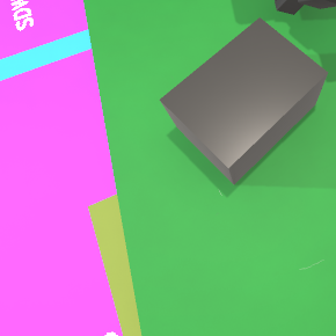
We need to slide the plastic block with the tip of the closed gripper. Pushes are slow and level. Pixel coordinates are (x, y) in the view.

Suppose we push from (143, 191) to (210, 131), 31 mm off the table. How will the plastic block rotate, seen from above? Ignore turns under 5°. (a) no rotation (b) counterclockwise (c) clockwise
a
